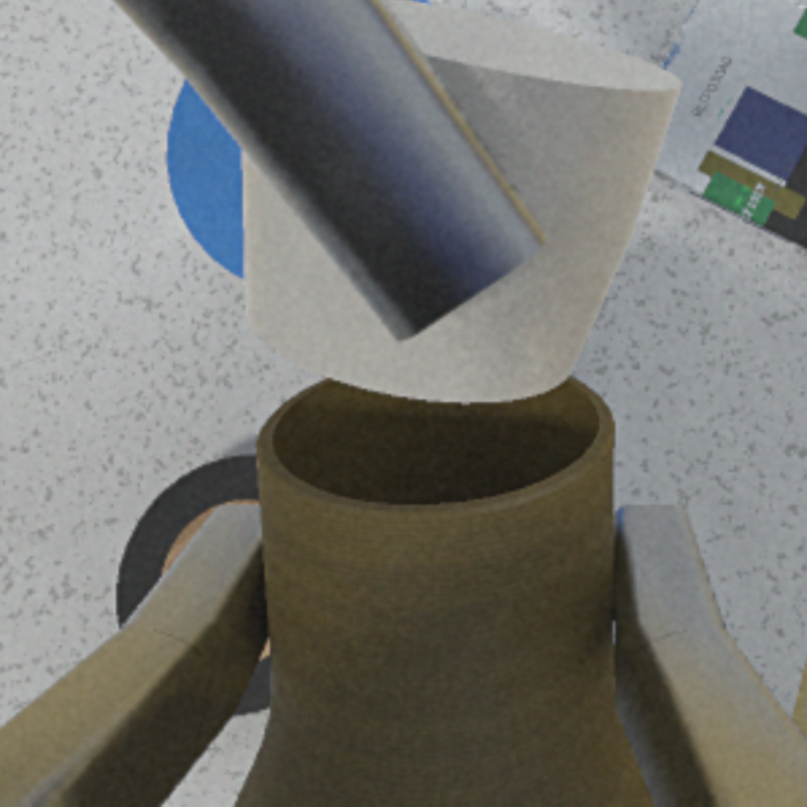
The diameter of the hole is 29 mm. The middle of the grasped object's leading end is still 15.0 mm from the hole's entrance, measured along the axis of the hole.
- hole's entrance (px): (438, 421)
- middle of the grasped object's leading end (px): (414, 328)
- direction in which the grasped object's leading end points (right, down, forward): [-0.22, 0.95, 0.20]
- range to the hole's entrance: 10.9 cm
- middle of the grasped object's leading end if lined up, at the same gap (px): (434, 263)
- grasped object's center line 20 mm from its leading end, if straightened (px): (405, 62)
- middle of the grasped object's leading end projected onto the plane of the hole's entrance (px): (420, 510)
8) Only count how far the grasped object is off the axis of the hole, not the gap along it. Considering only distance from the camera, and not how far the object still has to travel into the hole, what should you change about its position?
Move it farther from the camera
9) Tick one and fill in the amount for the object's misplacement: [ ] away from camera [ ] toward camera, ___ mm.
Toward camera, 15.2 mm
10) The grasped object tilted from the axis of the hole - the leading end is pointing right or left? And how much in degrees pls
left, 13°
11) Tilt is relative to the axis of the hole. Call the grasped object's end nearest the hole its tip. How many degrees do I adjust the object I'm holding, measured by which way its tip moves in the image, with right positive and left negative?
13°
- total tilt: 13°
